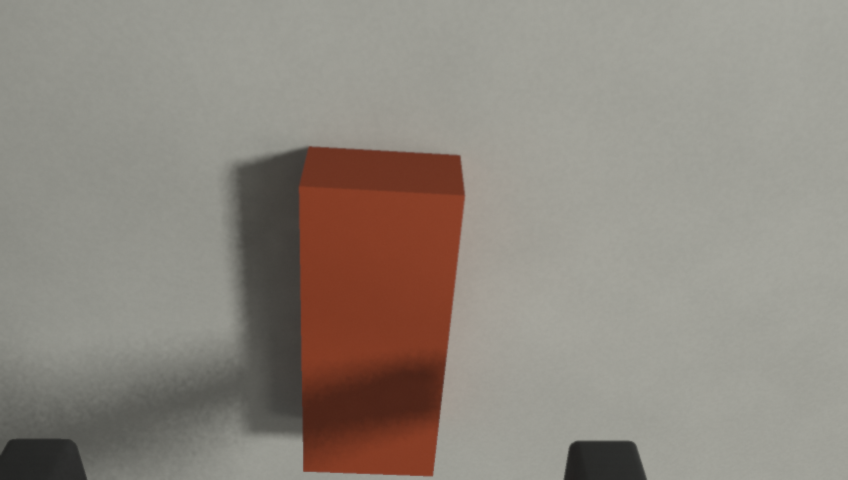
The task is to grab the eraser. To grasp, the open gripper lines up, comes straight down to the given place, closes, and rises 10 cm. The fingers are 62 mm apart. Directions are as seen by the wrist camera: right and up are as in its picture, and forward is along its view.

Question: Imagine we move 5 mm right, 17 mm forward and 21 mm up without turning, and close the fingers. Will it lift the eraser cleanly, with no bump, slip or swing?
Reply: Yes.

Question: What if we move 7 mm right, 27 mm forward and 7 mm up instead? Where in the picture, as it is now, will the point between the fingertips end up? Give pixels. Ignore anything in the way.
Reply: (388, 380)

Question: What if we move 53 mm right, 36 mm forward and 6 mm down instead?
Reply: (652, 448)

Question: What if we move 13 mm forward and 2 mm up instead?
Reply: (337, 432)
